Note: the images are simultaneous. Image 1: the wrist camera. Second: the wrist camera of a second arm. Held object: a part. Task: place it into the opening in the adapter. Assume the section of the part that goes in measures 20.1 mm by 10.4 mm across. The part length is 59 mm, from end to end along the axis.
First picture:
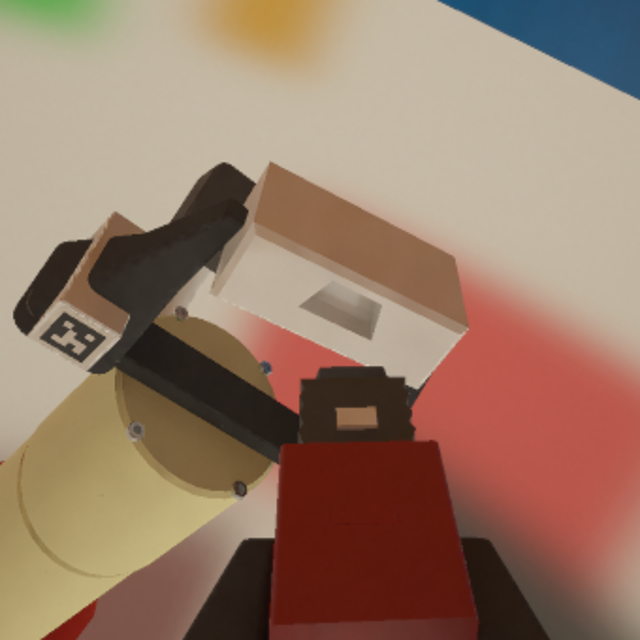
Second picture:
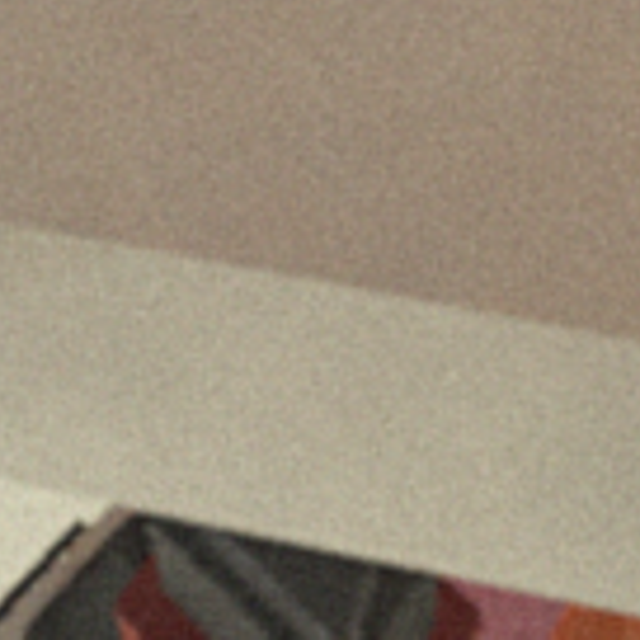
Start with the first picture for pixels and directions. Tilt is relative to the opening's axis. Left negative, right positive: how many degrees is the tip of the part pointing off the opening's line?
-4°
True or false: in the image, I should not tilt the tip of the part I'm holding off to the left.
True
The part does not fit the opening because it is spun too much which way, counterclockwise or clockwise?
counterclockwise
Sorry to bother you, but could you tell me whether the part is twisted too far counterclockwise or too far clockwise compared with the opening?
Counterclockwise
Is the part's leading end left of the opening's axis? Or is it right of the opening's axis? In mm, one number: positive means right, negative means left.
+1.6
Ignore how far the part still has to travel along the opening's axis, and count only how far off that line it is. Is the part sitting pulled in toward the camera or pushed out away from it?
Pushed out away from the camera, 1.3 mm.
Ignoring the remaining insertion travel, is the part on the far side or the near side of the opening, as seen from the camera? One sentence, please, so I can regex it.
It is on the far side.
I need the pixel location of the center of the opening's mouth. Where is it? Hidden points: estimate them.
(346, 308)
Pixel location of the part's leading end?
(350, 386)
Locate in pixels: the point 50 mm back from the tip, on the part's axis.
(367, 611)
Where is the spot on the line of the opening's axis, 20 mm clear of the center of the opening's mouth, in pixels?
(344, 367)
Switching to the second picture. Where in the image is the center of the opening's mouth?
(309, 339)
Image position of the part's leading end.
(286, 500)
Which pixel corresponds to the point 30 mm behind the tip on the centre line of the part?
(298, 617)
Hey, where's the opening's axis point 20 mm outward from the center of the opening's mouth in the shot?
(312, 475)
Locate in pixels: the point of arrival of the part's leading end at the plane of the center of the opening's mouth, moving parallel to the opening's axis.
(281, 340)
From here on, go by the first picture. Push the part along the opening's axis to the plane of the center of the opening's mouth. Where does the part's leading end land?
(352, 313)
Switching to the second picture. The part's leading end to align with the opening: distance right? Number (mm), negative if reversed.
+2.1
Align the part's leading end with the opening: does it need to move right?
yes
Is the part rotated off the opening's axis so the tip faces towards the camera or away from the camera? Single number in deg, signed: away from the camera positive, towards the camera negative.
-7
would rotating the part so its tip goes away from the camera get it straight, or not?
yes
